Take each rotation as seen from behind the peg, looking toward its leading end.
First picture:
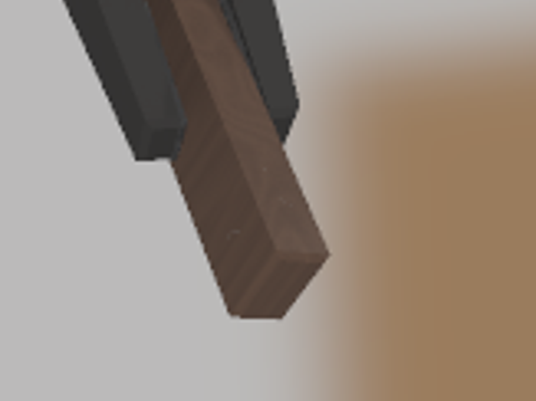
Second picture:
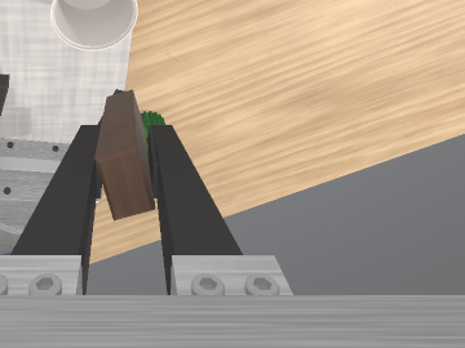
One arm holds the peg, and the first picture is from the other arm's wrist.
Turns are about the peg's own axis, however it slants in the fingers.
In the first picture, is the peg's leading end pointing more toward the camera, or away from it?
toward
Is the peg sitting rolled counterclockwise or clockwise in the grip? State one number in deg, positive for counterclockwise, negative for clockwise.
16
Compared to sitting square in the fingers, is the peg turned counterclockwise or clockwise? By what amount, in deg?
16° counterclockwise
